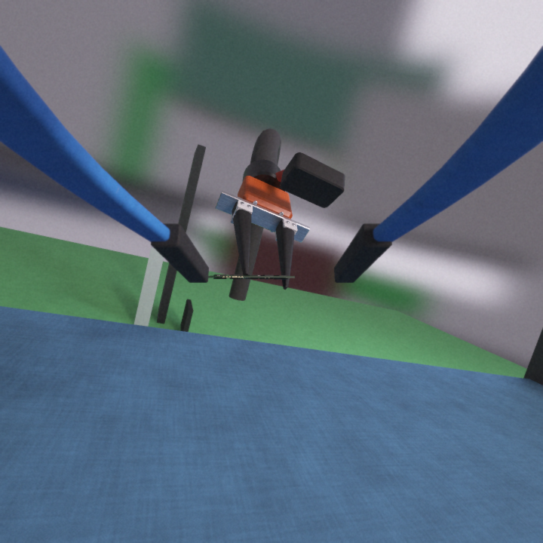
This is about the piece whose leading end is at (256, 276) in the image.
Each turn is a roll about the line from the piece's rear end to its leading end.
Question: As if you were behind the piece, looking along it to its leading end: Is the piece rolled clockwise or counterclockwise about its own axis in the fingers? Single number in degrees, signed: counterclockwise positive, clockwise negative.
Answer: -18
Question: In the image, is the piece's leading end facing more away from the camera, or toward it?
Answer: toward
